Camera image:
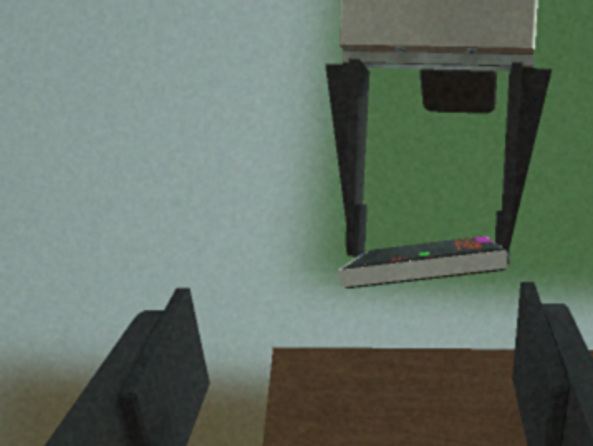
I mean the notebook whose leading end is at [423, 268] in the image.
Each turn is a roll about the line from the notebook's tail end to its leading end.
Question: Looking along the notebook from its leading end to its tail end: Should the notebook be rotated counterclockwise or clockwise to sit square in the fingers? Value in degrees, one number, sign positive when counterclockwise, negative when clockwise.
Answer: -10
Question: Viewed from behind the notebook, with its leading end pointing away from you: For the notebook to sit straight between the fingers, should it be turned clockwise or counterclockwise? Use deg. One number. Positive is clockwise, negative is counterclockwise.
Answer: -10
